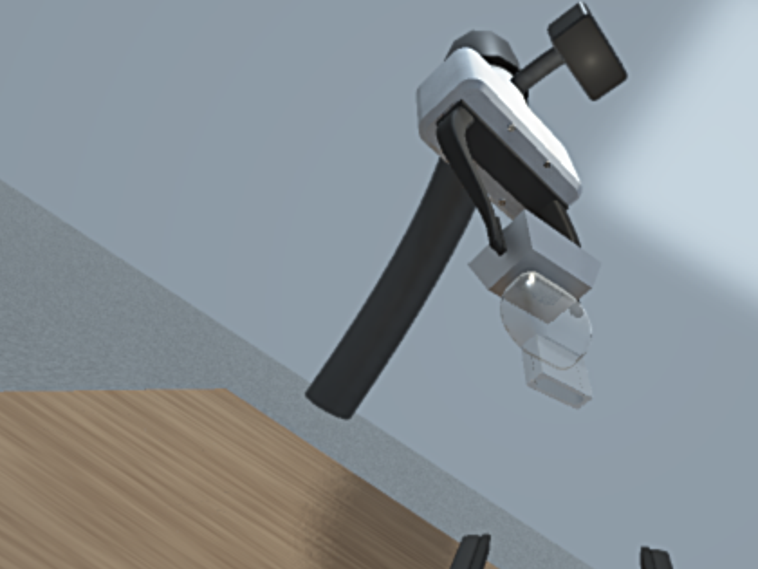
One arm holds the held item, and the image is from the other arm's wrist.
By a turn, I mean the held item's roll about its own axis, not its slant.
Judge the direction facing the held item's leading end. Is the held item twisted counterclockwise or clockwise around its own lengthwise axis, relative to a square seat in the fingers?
Counterclockwise
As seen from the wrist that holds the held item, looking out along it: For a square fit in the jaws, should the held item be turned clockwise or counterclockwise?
Counterclockwise
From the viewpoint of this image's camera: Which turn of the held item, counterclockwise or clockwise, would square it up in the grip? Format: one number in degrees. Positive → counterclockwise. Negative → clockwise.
-7.3
